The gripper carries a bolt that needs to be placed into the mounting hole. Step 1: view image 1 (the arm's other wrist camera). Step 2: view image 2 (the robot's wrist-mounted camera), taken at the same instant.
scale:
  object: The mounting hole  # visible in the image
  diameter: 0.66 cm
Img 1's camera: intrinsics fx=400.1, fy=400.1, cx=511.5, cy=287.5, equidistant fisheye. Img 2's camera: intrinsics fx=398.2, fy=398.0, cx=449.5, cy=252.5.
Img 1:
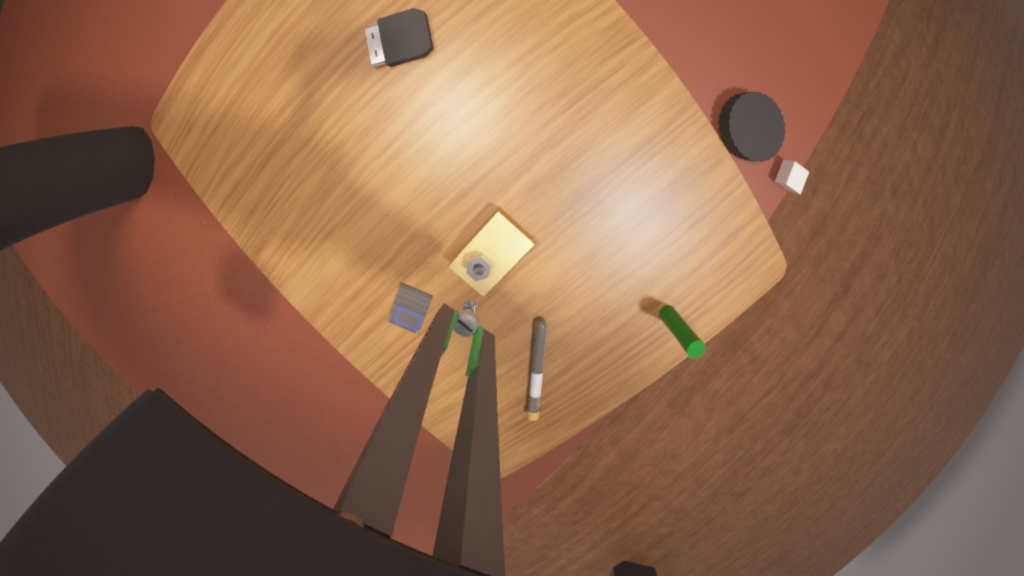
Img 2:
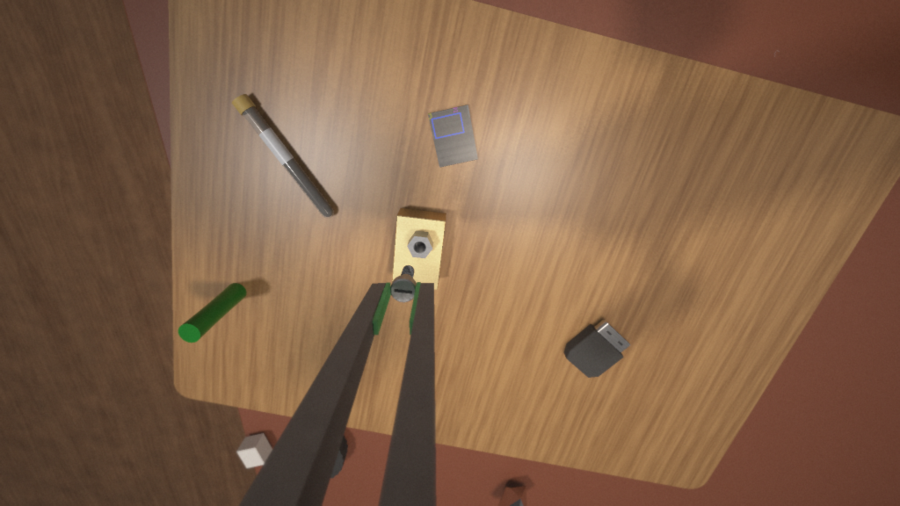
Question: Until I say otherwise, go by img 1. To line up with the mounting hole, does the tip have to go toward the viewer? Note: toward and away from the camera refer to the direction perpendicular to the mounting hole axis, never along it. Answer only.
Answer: Yes
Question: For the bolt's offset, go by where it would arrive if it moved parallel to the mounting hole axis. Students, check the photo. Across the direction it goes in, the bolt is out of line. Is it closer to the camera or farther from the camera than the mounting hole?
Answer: Farther
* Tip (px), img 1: [470, 305]
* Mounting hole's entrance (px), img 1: [478, 269]
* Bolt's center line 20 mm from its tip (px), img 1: [466, 323]
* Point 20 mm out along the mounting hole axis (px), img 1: [475, 281]
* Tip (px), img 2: [408, 270]
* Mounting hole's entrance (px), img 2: [419, 247]
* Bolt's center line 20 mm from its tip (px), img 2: [403, 288]
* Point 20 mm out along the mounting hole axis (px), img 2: [417, 260]
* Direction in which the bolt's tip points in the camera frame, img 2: [0.00, -0.35, 0.94]
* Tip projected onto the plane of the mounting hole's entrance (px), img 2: [415, 241]
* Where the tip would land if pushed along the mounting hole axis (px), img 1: [477, 276]
